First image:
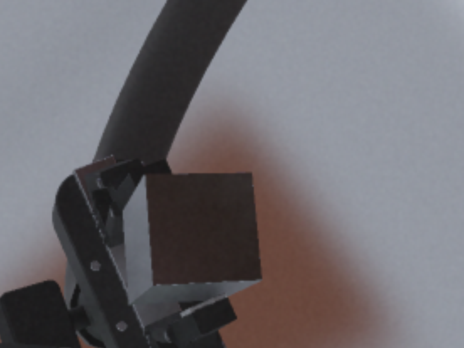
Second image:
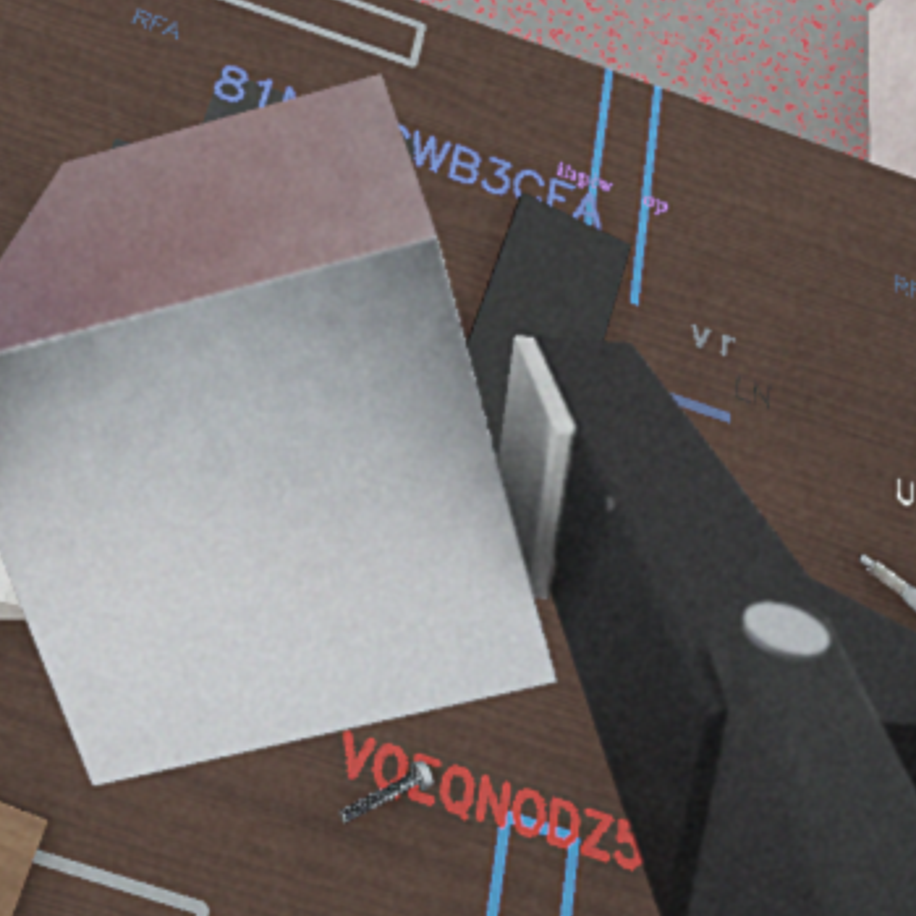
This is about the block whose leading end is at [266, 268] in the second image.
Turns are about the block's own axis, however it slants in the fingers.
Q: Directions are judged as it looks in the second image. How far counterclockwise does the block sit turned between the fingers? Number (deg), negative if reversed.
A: 20
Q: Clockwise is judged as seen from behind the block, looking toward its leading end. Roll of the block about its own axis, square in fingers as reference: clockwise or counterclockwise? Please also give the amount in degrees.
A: Counterclockwise, 20°
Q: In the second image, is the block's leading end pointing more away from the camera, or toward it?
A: Away
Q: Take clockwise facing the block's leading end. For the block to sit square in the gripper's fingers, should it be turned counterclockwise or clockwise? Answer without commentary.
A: Counterclockwise
